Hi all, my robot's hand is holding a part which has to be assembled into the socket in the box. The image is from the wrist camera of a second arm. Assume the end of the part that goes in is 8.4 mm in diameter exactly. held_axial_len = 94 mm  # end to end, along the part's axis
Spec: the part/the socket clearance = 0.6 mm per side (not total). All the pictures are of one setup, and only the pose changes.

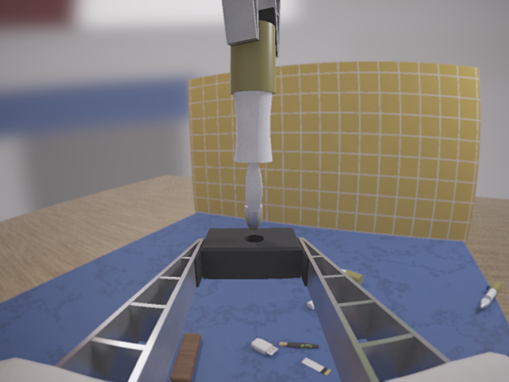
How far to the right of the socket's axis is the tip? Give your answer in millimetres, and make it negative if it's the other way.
-0.1
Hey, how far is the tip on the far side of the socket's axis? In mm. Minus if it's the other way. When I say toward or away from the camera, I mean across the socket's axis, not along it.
0.5
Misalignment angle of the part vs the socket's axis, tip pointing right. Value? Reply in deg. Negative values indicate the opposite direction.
0
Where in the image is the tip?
(253, 228)
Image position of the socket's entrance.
(254, 238)

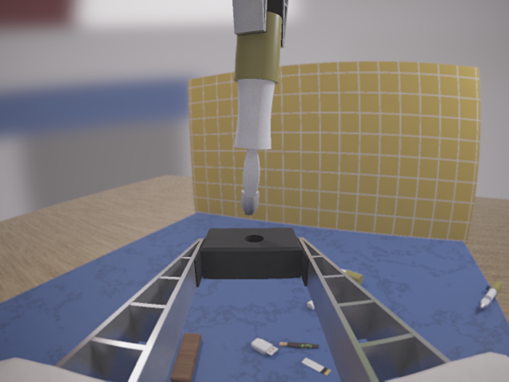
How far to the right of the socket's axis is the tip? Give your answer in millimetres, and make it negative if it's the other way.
-2.4
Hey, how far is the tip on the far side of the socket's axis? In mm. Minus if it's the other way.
5.1
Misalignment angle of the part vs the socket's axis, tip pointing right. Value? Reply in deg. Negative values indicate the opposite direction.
-3
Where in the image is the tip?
(249, 213)
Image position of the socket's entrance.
(254, 238)
